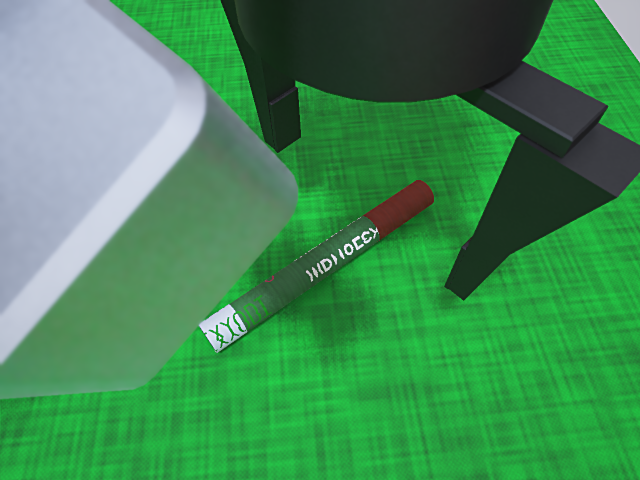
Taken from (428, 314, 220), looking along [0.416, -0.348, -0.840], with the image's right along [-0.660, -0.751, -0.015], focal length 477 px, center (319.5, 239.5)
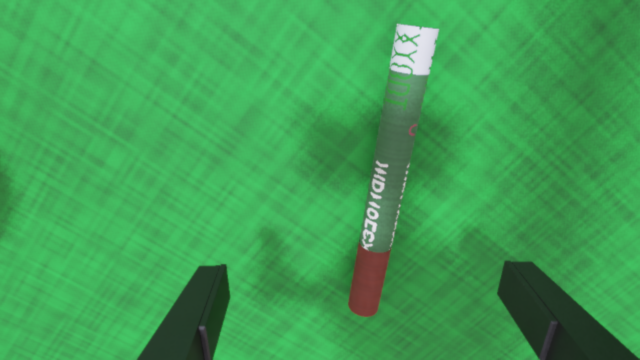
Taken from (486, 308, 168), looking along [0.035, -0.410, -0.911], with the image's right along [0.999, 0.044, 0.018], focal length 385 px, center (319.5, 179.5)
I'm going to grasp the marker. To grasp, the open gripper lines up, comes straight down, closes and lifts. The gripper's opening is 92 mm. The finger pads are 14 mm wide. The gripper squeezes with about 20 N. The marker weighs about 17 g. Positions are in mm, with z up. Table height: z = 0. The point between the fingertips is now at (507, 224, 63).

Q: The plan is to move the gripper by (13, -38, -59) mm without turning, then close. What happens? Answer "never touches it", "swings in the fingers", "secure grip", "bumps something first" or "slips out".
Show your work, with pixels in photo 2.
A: Open fingertips: (281, 266) and (458, 264)
Their height above the table: 5 mm
Way in: clear.
The fingers overlap it by 11 mm from their tips.
Width at the pads: 17 mm
Once gripped, the pads press on it head-on.
Weight: about 17 g
Center of mass: (385, 189), 46 mm horizontally from the middle of where it's gripped
The pads can hold that.
Answer: secure grip

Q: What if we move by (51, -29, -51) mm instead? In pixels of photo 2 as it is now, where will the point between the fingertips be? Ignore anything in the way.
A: (450, 261)

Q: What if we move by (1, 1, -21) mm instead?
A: (359, 241)

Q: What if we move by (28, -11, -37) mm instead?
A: (415, 245)
